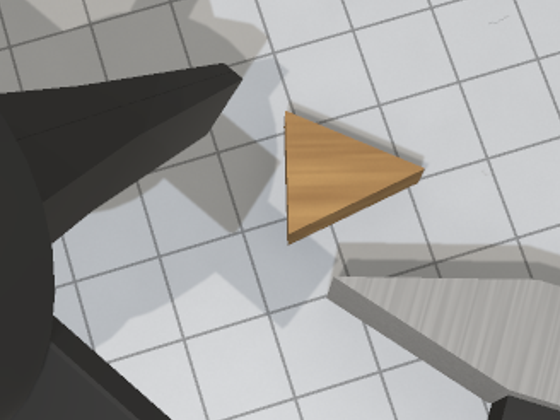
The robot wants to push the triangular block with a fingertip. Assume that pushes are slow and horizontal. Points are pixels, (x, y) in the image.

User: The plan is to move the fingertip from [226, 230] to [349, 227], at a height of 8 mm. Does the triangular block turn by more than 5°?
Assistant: Yes
